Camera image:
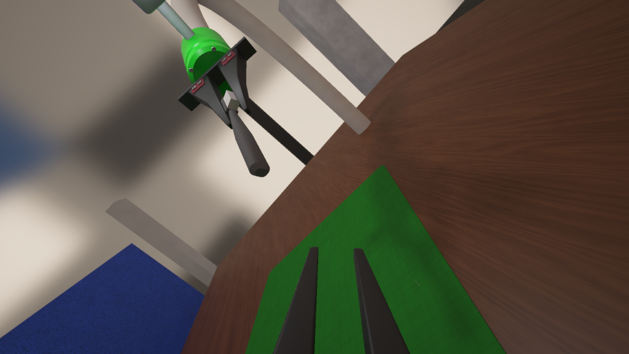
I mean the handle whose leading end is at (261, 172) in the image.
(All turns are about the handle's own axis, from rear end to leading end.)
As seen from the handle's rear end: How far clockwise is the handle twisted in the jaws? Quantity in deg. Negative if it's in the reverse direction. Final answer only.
26
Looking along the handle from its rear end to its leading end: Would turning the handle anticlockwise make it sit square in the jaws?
yes
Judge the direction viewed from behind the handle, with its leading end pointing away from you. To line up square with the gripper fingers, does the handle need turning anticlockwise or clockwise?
anticlockwise
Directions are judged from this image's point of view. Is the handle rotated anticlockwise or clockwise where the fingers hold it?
anticlockwise
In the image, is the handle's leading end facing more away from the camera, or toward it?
toward
